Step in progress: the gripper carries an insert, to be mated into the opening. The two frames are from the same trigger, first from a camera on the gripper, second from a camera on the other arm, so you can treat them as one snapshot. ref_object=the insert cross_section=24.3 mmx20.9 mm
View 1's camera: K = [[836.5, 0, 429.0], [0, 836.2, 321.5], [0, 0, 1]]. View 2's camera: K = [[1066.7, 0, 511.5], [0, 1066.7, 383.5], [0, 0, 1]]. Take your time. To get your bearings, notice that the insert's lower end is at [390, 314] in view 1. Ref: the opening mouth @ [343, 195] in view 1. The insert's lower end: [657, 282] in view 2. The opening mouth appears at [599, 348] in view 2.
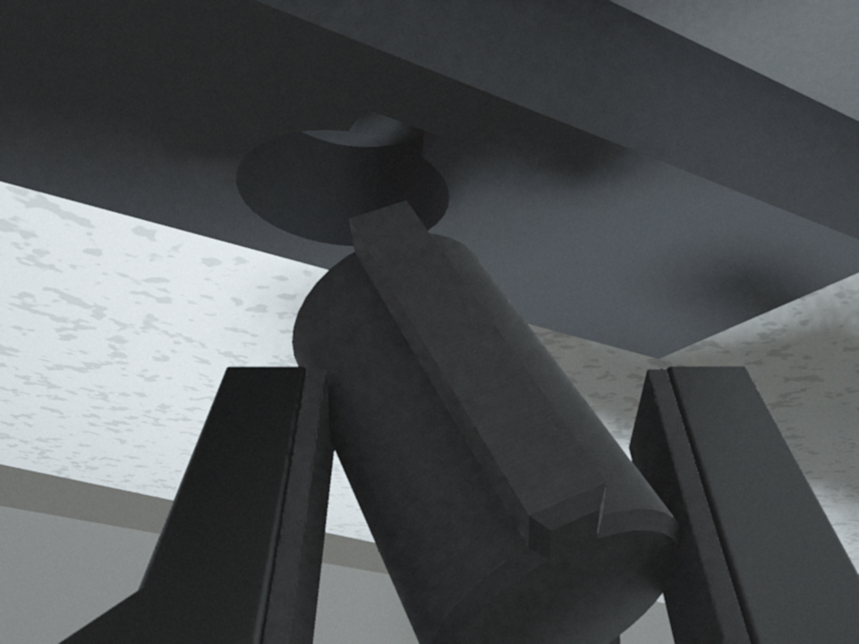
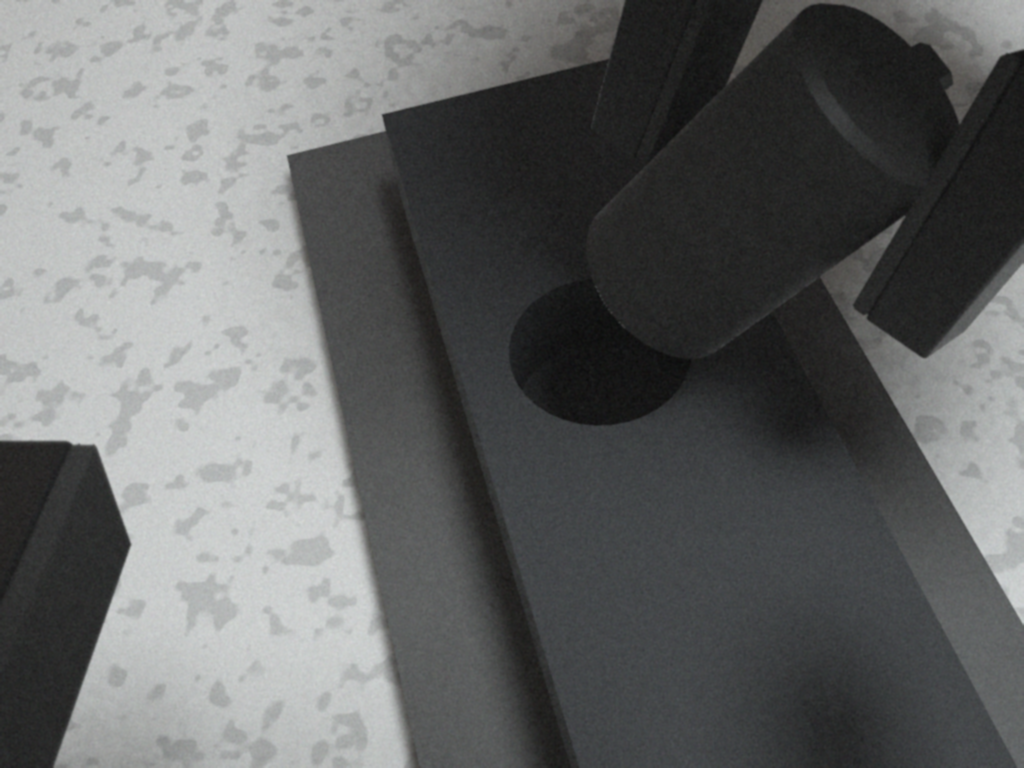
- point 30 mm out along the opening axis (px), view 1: [316, 458]
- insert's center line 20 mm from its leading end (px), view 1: [476, 461]
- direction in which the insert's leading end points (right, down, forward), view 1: [-0.39, -0.63, 0.67]
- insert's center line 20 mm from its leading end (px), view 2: [774, 182]
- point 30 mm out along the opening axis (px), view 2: [596, 182]
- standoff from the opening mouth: 16 mm
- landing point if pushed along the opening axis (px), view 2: [652, 361]
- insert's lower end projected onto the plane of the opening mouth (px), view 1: [399, 181]
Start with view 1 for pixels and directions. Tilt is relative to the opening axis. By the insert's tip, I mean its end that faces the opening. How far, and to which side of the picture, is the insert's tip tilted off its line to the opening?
22.9° to the left
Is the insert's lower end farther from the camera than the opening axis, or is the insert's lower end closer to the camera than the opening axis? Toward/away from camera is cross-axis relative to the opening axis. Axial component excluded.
closer
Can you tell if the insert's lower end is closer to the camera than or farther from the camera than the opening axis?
closer
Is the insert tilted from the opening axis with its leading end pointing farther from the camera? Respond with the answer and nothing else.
yes
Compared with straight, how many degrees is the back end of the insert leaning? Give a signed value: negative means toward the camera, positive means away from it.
-26.6°
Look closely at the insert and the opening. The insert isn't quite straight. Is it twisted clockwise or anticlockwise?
anticlockwise
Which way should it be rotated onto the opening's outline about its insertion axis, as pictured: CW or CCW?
CW
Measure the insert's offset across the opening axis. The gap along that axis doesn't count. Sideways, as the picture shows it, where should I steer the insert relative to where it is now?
Further left
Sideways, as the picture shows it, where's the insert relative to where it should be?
Too far right
